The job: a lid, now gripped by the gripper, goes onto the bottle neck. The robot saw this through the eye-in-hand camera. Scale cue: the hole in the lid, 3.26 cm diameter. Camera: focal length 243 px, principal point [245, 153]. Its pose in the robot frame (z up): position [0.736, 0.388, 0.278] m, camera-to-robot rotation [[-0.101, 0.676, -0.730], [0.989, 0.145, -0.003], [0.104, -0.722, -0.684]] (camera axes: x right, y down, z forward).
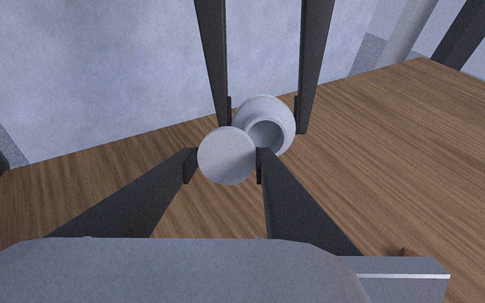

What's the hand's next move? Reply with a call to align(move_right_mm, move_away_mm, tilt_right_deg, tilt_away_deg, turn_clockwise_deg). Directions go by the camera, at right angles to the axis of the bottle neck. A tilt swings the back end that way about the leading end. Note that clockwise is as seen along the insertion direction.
align(25.5, -9.5, 0, 0, 0)

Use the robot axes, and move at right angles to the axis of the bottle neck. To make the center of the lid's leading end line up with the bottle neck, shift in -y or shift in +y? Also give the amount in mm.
+y, 24 mm

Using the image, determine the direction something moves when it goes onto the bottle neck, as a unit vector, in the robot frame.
[-0.90, -0.03, -0.44]

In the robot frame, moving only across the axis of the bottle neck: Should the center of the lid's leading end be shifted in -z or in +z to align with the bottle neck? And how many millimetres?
+z, 10 mm

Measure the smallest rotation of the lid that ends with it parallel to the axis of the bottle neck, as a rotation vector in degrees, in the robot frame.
[0, 0, 0]

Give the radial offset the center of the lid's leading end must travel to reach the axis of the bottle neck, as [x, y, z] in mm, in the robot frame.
[-5.8, 24.4, 10.4]
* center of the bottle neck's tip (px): [265, 138]
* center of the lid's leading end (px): [228, 153]
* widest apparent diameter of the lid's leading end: 55 px
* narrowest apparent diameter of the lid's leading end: 52 px
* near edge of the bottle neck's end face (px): [267, 116]
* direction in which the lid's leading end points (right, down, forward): [0.02, -0.30, 0.96]
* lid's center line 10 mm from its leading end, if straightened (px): [226, 157]
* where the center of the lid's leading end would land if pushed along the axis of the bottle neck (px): [228, 150]
